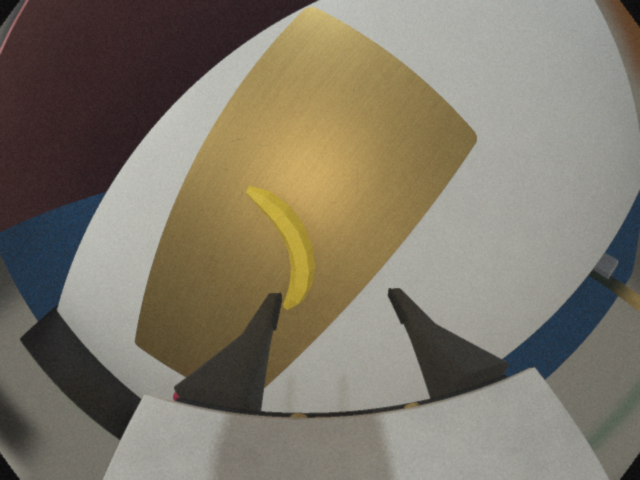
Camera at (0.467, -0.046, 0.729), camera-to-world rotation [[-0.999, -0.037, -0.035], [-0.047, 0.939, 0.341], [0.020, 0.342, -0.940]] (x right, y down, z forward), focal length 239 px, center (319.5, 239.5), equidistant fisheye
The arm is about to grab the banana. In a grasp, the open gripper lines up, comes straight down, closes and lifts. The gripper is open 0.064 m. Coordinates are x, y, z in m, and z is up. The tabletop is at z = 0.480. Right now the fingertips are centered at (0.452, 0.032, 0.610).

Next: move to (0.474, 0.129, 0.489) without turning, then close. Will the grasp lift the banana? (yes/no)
no
